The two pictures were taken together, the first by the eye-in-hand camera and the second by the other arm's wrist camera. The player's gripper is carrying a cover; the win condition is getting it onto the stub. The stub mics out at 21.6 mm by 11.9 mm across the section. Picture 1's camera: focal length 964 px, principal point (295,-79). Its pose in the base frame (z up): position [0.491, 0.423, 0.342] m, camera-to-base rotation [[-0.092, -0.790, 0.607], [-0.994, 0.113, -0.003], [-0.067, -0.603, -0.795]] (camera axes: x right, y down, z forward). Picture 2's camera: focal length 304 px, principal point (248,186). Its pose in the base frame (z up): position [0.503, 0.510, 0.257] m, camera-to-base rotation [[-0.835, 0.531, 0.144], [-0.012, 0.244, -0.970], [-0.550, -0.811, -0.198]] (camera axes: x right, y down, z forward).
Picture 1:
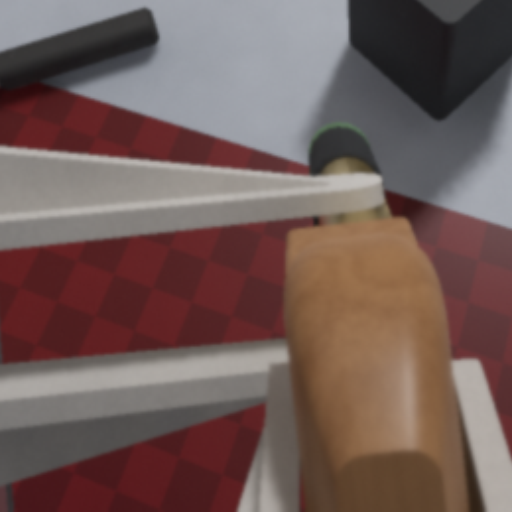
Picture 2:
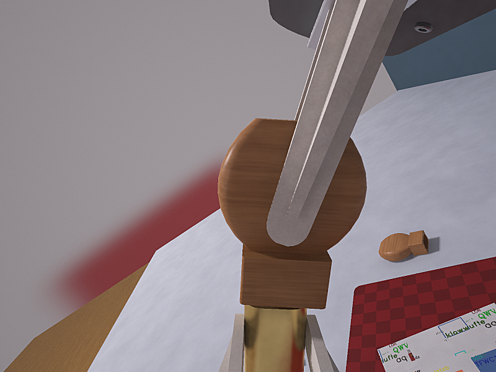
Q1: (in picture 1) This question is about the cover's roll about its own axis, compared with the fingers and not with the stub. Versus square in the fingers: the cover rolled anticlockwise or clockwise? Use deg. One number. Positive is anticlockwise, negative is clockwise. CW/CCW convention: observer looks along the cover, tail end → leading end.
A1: 5.5
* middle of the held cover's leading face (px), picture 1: (358,320)
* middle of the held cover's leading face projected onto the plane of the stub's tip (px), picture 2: (280,301)
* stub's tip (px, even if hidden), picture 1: (367,299)
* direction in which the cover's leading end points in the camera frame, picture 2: [-0.06, 0.97, 0.25]

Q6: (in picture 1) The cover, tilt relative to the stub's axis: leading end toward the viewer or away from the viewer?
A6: toward

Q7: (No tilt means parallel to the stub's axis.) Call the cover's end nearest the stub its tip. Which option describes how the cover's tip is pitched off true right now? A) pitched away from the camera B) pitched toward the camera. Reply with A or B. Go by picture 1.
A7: B
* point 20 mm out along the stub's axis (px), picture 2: (277,244)
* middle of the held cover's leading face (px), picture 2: (280,291)
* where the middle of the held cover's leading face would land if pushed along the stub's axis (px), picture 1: (356,311)
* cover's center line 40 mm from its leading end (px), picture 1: (384,487)
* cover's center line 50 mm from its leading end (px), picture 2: (294,141)
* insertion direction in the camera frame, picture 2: [0.00, 0.97, 0.24]

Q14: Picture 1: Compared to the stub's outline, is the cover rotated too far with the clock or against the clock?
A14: against

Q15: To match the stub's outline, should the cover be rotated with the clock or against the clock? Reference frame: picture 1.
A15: with
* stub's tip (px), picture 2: (275,298)

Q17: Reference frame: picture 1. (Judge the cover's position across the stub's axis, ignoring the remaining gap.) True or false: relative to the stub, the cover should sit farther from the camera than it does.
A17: False
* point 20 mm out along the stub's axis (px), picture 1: (379,353)
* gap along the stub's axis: 0.37 cm

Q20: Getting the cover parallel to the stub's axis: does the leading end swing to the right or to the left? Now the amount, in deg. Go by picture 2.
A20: right, 3.2°

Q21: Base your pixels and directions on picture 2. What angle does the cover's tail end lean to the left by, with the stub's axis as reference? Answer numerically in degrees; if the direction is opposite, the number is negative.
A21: -3.2
